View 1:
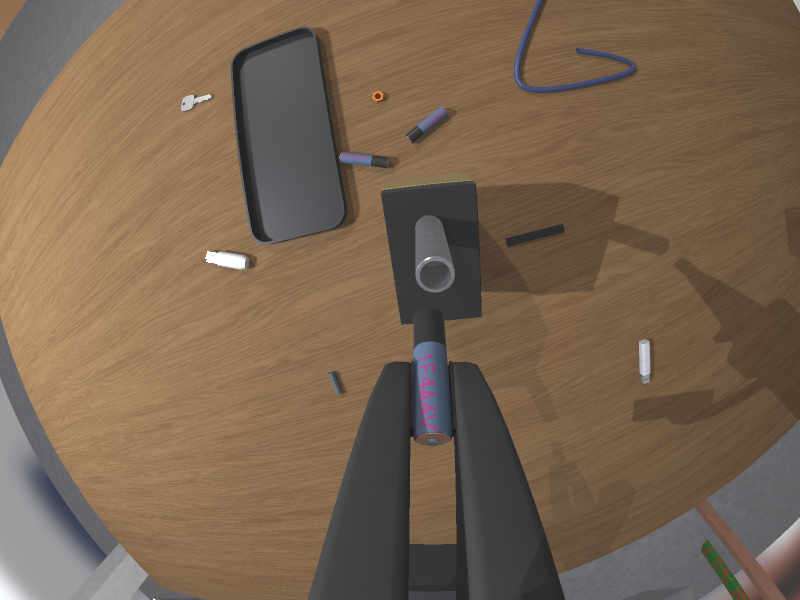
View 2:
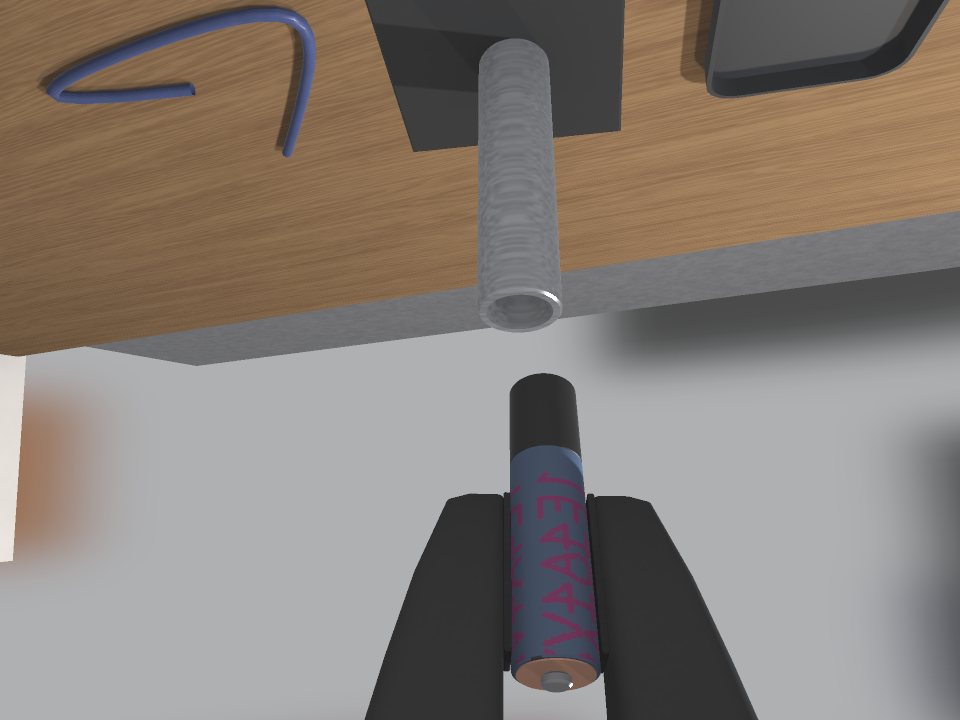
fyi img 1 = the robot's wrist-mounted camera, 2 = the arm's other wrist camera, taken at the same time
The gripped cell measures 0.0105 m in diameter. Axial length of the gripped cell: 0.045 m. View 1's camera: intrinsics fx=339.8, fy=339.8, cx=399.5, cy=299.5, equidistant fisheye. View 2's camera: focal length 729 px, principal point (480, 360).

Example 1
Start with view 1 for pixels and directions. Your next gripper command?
Swing the gripped cell's rear end 17° towards the camera, pivoting on its tip. Shift the gripped cell 3.8 mm right and 6.8 mm towards the camera. Then guide it straight in.
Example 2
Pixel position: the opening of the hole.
(435, 275)
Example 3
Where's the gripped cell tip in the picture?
(428, 317)
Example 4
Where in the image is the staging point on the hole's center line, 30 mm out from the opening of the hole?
(440, 316)
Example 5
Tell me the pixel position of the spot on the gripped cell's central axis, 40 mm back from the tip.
(432, 426)
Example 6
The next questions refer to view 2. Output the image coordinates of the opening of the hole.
(519, 312)
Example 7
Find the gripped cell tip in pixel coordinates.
(542, 393)
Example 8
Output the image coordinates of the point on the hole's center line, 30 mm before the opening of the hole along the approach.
(523, 472)
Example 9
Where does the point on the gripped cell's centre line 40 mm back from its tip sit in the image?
(554, 642)
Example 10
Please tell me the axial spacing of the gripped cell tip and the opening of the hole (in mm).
19.4 mm
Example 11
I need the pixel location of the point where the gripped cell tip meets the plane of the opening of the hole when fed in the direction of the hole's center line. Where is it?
(538, 290)
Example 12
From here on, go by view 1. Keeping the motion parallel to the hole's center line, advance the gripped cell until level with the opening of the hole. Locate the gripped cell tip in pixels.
(427, 291)
